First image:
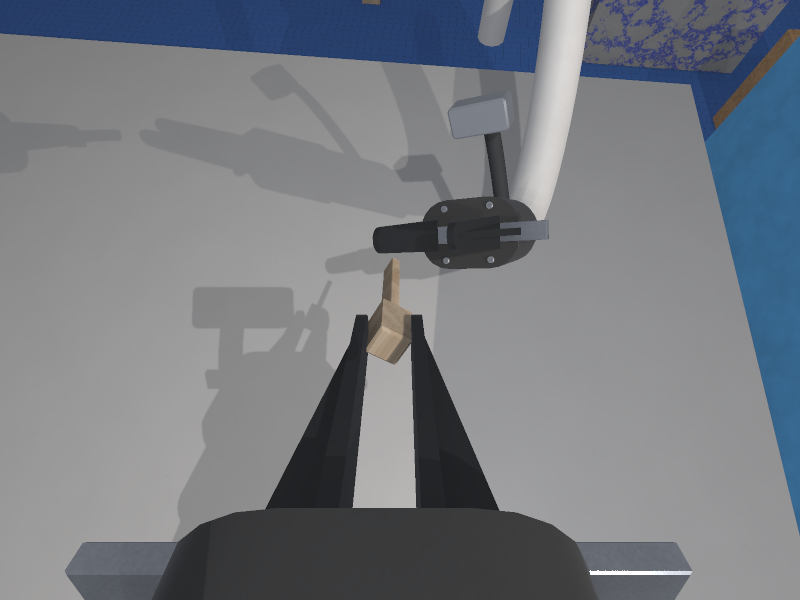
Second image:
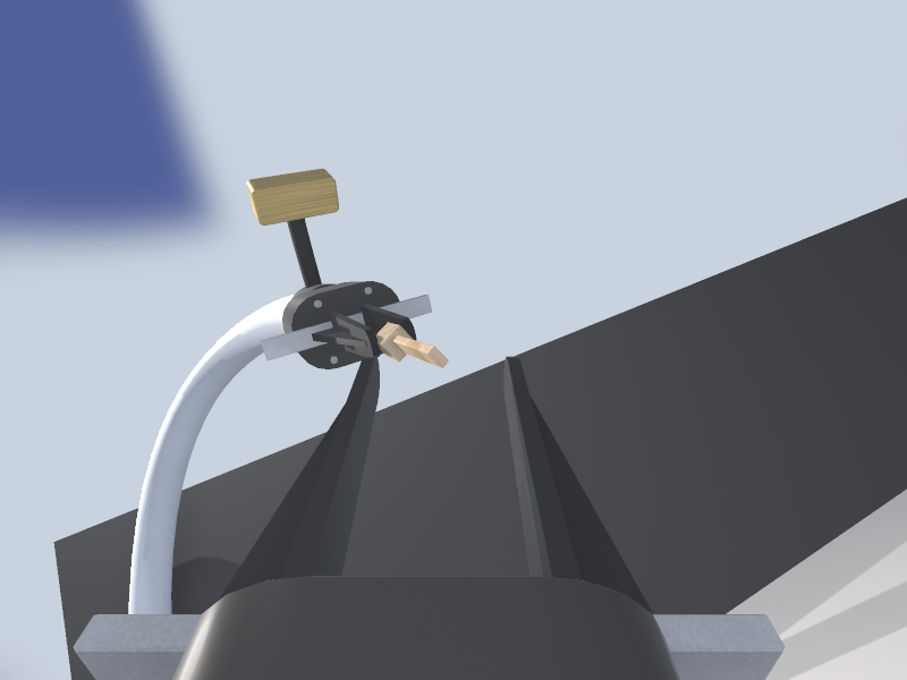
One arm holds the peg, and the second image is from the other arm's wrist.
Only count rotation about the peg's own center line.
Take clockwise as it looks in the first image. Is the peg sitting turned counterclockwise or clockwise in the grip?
clockwise
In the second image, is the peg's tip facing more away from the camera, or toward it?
toward
